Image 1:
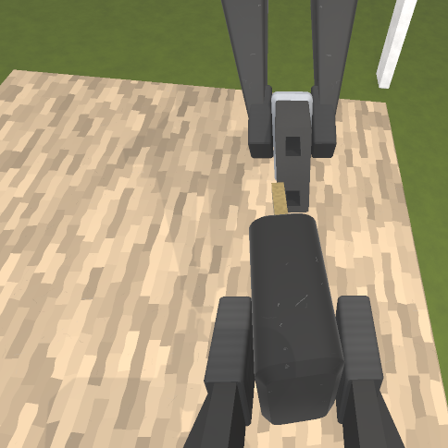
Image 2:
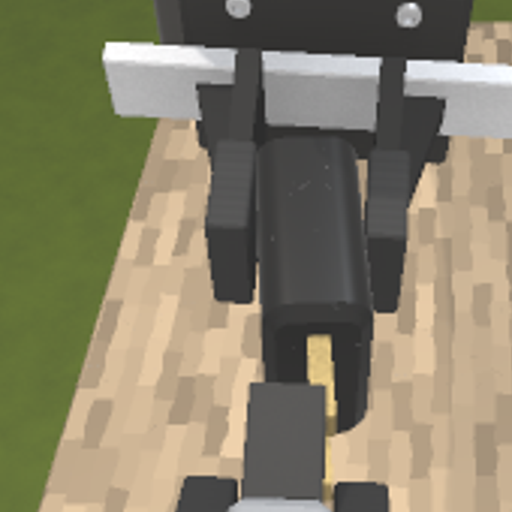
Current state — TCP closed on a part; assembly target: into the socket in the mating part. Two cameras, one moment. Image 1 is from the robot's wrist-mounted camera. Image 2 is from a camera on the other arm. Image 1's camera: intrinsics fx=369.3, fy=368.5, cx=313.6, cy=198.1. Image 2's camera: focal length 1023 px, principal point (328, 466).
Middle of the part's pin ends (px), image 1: (278, 210)
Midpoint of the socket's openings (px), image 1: (293, 173)
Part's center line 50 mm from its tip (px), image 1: (294, 350)
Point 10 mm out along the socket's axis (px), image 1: (293, 192)
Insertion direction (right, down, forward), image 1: [-0.06, -0.65, 0.75]
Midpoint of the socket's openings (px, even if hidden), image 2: (290, 441)
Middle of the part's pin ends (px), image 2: (323, 463)
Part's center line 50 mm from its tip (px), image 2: (308, 250)
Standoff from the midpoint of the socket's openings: 3.3 mm
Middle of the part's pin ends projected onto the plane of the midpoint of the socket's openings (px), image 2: (322, 480)
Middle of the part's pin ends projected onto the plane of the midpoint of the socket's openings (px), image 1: (278, 204)

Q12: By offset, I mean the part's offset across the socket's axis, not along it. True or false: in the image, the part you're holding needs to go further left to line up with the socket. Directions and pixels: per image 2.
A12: True

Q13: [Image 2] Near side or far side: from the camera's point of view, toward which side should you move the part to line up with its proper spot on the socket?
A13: Near side

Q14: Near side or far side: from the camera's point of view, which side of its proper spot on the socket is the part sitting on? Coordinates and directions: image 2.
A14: Far side

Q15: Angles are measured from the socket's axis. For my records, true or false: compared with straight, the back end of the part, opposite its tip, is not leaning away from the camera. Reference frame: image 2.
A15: False

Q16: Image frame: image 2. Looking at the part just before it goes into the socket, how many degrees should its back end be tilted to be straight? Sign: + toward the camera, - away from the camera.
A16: +5°

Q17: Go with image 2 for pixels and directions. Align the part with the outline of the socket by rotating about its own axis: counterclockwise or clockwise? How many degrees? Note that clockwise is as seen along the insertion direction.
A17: 0°

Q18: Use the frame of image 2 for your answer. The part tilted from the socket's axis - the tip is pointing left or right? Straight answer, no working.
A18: Right
